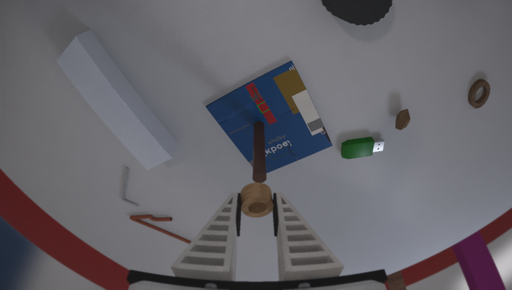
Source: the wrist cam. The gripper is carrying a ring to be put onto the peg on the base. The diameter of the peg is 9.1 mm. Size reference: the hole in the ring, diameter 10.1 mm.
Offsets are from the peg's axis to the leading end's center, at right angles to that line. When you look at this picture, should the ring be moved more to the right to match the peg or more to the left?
right
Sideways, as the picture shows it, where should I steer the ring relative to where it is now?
Further right
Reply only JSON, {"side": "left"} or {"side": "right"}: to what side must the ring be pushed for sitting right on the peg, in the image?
{"side": "right"}
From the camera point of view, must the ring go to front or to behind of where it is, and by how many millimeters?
To behind, 5.2 mm
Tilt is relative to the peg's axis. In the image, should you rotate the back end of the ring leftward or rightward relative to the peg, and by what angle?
Leftward, 4°
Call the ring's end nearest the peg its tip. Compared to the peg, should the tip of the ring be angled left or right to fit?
Right.
